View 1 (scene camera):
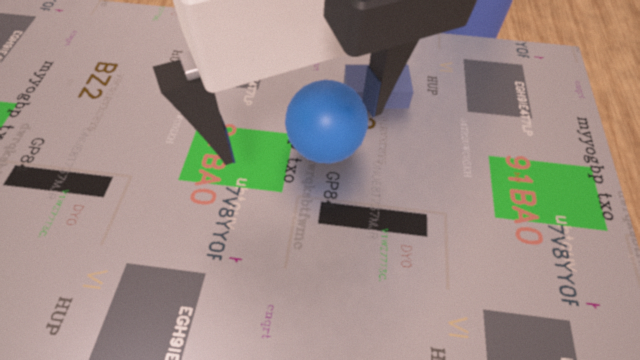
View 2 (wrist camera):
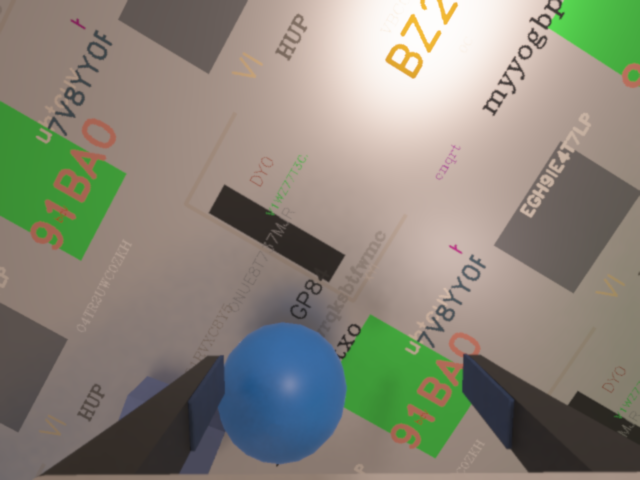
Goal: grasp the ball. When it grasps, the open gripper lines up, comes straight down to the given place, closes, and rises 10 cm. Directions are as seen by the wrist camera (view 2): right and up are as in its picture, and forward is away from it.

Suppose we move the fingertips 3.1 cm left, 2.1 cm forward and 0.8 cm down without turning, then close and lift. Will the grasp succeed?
Yes.

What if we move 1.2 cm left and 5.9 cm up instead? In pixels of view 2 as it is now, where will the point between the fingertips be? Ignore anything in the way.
(317, 239)

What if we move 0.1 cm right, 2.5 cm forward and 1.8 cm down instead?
(341, 387)

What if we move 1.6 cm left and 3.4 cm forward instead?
(309, 347)

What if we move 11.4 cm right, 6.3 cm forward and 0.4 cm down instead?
(516, 339)

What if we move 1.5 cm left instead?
(309, 373)

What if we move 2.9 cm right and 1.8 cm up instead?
(409, 331)

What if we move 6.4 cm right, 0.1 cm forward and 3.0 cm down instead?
(486, 439)
